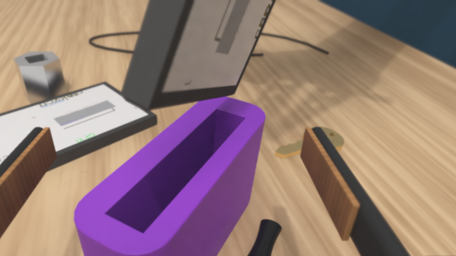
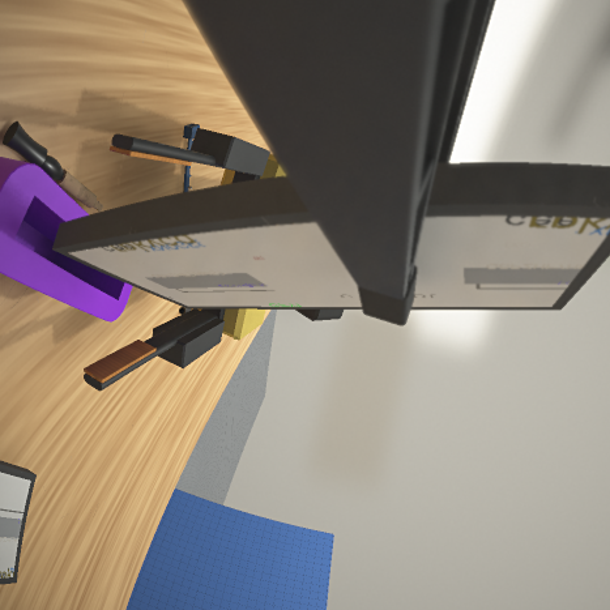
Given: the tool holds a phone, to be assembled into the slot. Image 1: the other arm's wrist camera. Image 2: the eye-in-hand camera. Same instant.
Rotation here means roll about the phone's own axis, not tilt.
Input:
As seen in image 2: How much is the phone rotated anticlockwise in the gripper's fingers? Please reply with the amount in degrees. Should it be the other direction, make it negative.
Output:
+11
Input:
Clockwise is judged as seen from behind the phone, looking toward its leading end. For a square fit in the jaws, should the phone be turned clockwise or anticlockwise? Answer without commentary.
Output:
clockwise
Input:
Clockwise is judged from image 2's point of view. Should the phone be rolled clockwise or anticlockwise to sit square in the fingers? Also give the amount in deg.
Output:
clockwise, 11 degrees
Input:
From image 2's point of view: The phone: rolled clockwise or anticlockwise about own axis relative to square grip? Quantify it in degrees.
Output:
anticlockwise, 11 degrees
